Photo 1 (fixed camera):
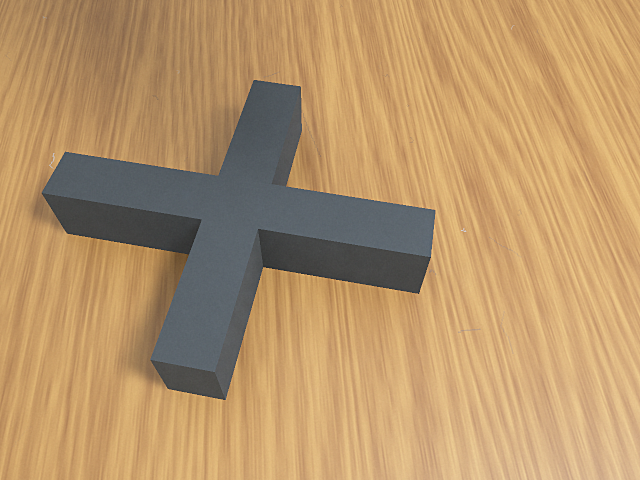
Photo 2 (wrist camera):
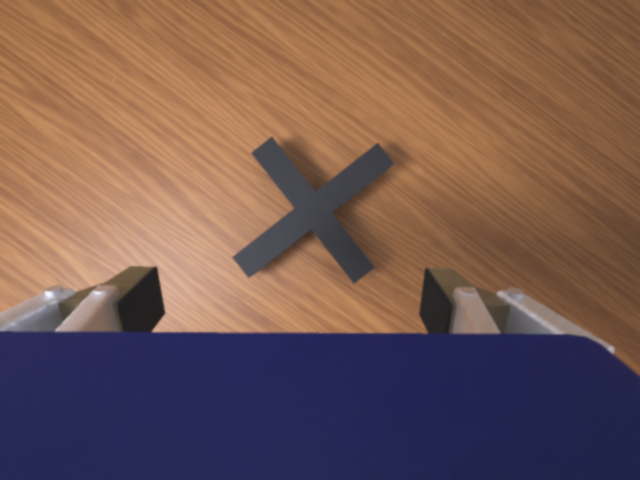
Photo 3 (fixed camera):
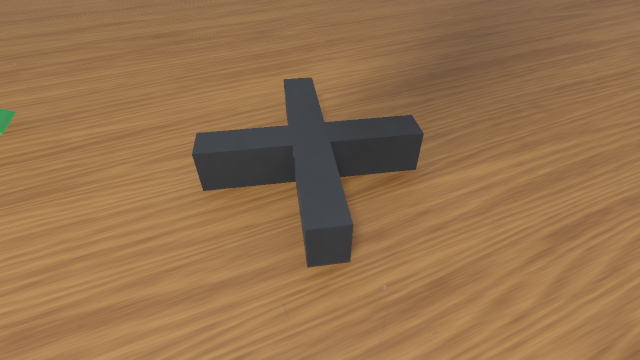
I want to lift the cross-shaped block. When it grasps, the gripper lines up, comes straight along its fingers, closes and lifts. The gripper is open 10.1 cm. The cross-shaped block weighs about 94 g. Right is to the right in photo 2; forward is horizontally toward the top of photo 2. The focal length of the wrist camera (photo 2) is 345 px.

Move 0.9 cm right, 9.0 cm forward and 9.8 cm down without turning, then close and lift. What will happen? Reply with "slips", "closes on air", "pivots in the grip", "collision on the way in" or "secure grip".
closes on air

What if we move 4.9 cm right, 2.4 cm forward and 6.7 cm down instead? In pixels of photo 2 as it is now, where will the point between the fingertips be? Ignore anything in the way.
(385, 231)

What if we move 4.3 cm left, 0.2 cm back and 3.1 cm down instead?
(206, 284)
